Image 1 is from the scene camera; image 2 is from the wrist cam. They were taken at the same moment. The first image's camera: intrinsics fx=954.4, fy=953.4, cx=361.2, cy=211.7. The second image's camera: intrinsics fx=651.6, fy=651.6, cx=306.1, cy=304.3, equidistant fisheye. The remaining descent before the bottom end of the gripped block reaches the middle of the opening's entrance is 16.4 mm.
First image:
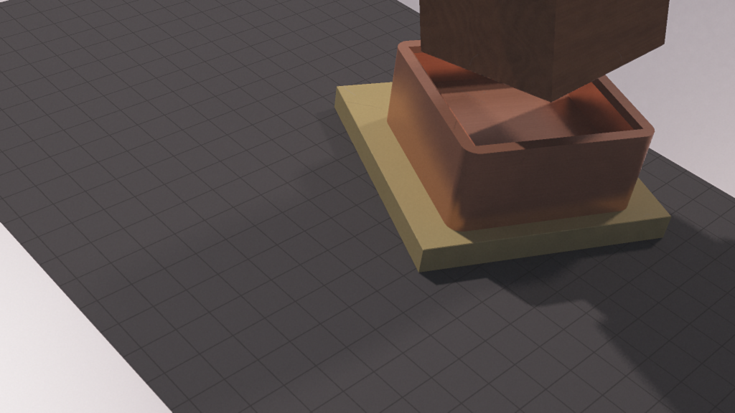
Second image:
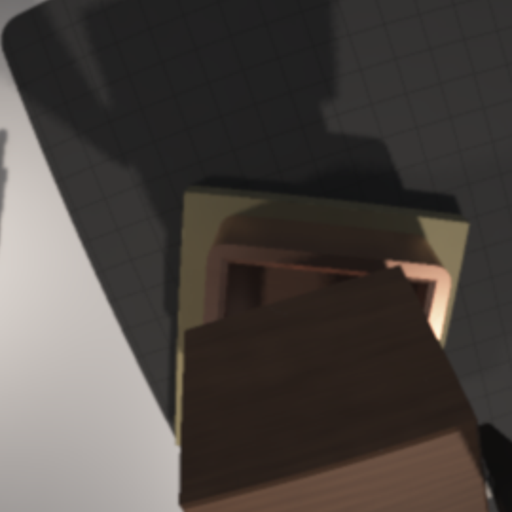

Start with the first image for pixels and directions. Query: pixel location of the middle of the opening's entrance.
(521, 86)
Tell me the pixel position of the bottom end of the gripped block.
(541, 49)
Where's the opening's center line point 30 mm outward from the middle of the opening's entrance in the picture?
(542, 2)
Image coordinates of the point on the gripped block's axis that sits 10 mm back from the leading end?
(542, 19)
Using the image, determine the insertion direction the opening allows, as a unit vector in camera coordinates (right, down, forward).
[-0.11, 0.77, 0.63]
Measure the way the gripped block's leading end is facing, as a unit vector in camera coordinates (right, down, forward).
[0.07, 0.84, 0.55]
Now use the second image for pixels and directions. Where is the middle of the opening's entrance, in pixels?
(317, 365)
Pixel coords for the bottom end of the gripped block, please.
(319, 378)
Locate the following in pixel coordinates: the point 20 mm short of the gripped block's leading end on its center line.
(332, 432)
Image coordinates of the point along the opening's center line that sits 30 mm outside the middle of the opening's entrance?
(321, 424)
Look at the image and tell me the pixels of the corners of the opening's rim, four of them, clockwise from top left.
(227, 264), (430, 285), (395, 451), (216, 436)
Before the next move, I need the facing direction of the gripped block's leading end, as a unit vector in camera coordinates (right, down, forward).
[-0.13, -0.53, 0.84]
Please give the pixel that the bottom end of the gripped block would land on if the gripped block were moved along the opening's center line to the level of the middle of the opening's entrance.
(317, 349)
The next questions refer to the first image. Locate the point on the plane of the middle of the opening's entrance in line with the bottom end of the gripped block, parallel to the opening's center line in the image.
(529, 94)
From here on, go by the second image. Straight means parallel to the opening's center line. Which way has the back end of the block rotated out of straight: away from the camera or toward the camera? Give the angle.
Away from the camera, 10°
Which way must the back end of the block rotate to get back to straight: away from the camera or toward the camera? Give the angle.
Toward the camera, 10°
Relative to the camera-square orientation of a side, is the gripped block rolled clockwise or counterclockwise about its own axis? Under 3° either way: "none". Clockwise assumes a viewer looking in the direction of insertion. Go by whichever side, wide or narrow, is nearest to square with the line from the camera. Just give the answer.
Counterclockwise
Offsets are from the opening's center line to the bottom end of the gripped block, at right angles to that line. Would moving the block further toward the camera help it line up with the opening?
No
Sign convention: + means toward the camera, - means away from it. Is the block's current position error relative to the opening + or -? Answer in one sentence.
The error is +.
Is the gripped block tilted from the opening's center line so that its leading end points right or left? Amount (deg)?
6° left
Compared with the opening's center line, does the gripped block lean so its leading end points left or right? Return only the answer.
Left
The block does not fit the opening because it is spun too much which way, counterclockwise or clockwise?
counterclockwise
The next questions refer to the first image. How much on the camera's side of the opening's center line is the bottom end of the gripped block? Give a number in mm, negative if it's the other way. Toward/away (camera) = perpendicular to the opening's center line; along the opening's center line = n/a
3.8
